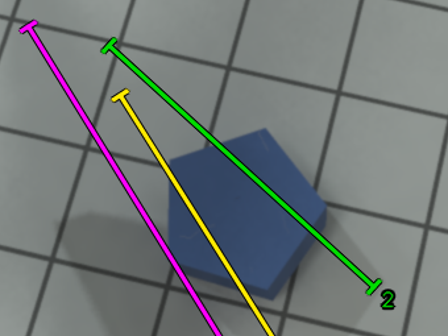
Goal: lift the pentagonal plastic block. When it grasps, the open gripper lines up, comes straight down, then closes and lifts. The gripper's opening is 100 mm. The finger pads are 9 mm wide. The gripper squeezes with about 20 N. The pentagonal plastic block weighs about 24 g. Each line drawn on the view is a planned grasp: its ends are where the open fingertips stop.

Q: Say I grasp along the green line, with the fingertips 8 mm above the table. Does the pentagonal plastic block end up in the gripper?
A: Yes
